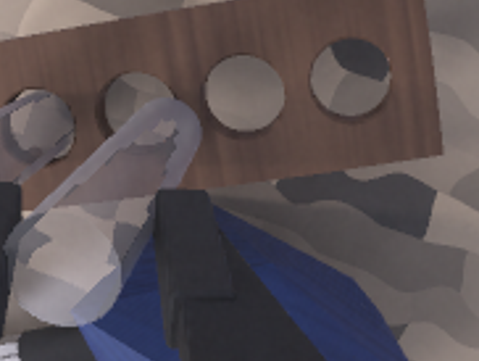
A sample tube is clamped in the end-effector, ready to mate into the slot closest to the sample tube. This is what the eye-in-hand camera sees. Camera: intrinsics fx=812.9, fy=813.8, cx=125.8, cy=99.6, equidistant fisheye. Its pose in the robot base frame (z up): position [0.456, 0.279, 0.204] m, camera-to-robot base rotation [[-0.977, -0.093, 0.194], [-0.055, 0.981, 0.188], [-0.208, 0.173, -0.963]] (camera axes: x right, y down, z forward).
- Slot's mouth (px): (136, 113)
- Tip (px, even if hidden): (167, 131)
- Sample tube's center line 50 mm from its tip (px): (115, 199)
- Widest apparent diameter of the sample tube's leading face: 63 px
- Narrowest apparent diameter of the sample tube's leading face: 61 px
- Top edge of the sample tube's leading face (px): (167, 100)
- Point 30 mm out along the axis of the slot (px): (104, 144)
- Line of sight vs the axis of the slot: 15.8 degrees
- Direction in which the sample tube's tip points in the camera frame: [0.21, -0.17, 0.96]
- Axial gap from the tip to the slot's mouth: 0.2 mm
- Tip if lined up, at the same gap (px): (136, 113)
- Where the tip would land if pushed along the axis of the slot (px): (167, 131)

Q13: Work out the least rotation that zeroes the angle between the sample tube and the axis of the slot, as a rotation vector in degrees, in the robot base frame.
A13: [0, 0, 0]

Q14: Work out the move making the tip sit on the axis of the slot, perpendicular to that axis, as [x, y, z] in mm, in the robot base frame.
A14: [6.8, -3.3, 0.0]

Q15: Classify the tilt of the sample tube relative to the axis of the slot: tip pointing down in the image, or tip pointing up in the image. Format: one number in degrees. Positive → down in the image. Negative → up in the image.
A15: 0.0

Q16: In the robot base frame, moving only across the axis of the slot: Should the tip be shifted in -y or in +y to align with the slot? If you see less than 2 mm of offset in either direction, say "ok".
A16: -y

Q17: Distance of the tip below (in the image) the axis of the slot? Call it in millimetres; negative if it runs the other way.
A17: 3.7

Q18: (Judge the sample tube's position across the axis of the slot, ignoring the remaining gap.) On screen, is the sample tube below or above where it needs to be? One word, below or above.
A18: below
